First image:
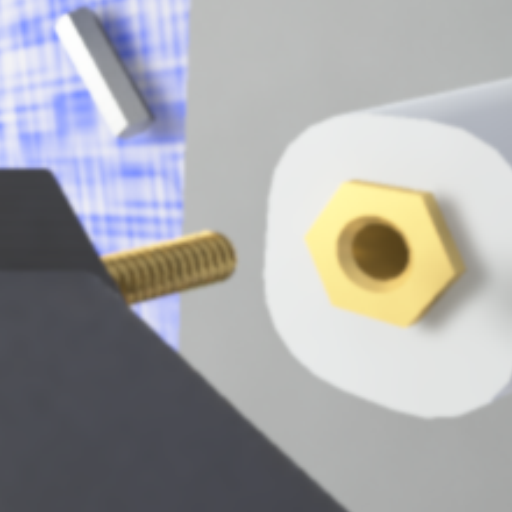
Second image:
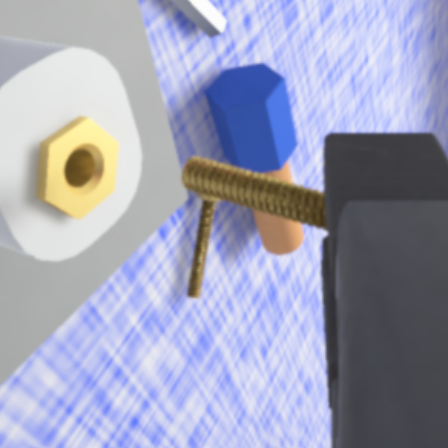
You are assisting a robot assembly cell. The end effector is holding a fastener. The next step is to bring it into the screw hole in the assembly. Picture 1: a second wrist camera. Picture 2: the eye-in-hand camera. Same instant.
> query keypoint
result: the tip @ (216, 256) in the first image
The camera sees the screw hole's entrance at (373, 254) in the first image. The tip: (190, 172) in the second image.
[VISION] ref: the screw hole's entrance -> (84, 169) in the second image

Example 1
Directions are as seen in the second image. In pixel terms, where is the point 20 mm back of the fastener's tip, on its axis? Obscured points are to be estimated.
(296, 202)

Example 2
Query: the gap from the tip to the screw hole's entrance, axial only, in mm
16 mm

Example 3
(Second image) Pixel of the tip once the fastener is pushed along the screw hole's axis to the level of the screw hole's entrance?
(116, 154)

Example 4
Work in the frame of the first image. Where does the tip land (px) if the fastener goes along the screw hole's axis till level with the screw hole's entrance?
(315, 227)

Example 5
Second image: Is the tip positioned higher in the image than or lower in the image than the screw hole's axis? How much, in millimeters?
Higher, 4 mm

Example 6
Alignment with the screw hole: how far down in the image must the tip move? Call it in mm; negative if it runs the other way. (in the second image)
4

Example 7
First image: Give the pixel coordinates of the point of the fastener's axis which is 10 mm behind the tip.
(150, 272)

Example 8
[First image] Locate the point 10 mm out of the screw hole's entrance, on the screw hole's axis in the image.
(313, 273)

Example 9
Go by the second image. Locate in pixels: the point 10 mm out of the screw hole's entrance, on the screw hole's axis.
(130, 181)

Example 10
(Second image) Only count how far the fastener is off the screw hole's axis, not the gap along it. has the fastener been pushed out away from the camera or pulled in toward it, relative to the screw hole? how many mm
pushed out away from the camera, 6 mm
